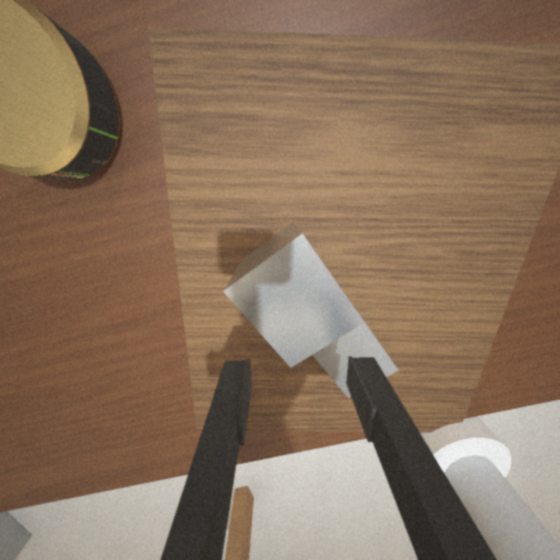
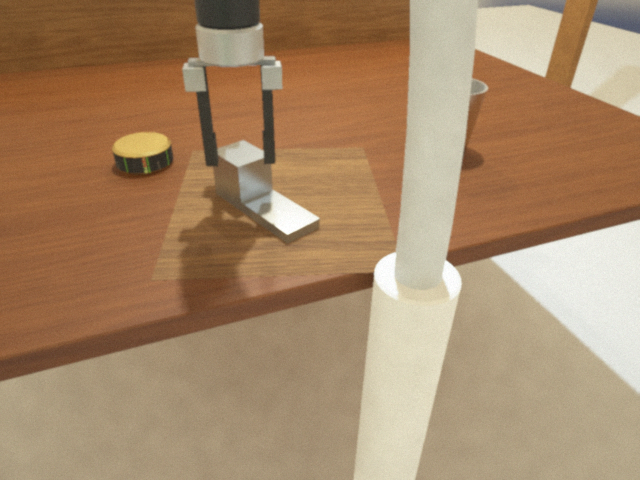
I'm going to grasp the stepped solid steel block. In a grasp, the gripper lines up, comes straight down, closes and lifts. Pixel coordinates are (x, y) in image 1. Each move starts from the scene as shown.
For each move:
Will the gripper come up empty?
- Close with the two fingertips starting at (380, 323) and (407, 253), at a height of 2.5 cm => Yes.
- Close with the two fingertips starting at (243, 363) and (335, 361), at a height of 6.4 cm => Yes.
